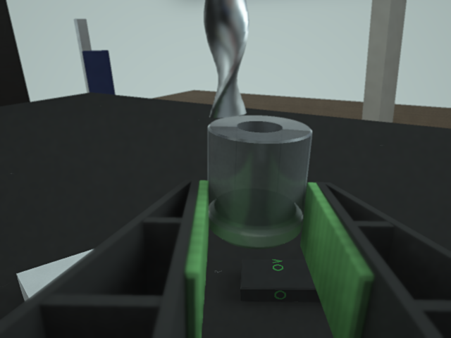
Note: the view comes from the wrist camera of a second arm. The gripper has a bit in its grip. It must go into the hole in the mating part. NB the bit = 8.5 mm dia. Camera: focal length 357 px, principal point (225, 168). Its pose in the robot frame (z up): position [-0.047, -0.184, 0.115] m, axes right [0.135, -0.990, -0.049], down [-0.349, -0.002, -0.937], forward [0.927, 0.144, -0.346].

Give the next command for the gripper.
Tilt the bit's rear end 2.6 degrees right, pivoting on its leading end. Shift the bit 6.5 mm right and 1.8 mm away from the camera. Then push it straight in.
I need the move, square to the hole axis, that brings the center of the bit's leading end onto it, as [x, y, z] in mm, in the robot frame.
[2.3, -6.3, -0.4]
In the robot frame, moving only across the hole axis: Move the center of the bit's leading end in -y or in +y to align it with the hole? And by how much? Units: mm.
-y, 6.3 mm
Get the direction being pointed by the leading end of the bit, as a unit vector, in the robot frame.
[-0.01, 0.02, -1.00]
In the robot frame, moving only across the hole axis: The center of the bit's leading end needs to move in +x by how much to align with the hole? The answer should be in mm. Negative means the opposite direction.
2.3
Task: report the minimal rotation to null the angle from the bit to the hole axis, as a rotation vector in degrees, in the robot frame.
[3, -1, 0]
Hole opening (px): (259, 126)
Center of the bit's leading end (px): (228, 115)
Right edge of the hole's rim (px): (282, 127)
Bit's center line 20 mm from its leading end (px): (226, 7)
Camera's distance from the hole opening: 7.6 cm
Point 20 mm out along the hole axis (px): (265, 23)
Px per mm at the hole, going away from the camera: 1.2
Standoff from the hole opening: 2.6 mm
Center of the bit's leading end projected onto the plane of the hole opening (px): (228, 127)
